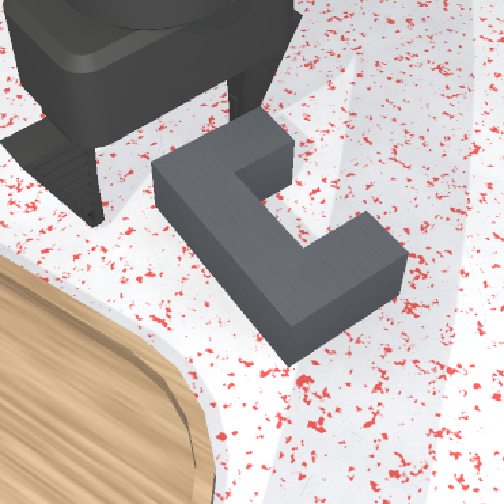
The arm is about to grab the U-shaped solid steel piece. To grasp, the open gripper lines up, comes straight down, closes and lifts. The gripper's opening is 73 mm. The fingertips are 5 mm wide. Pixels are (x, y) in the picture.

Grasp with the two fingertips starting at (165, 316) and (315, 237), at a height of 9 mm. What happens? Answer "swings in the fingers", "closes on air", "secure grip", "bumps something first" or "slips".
secure grip
